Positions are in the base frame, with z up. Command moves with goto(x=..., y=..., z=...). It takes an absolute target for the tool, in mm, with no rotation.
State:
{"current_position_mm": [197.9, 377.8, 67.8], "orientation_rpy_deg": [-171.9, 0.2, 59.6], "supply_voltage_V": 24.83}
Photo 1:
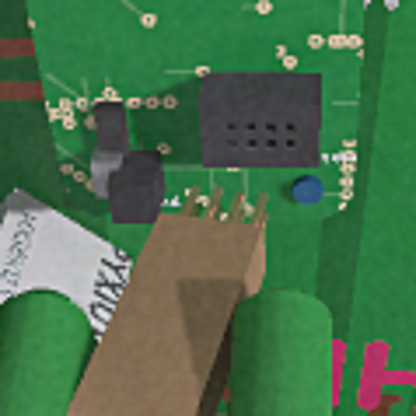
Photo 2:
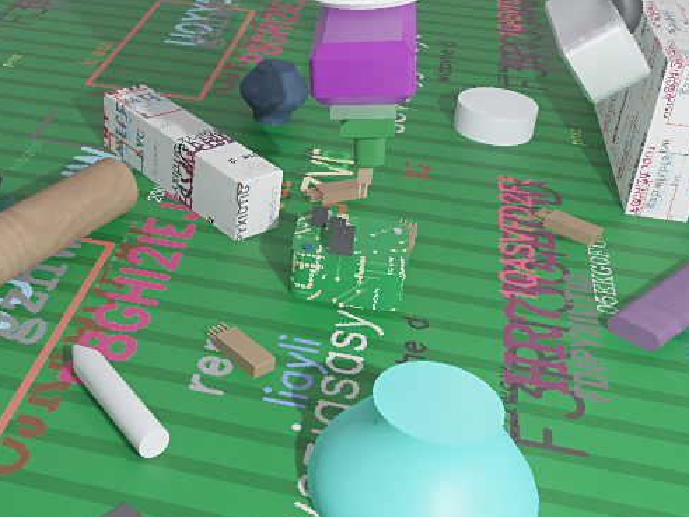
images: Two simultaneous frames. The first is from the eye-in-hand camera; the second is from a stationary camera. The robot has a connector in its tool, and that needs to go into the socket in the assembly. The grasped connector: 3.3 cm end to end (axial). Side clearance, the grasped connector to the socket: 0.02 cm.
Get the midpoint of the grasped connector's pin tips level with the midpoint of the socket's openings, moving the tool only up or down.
goto(x=197.9, y=377.8, z=48.3)
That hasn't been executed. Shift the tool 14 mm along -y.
goto(x=197.9, y=363.8, z=67.8)
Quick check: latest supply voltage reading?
24.83 V
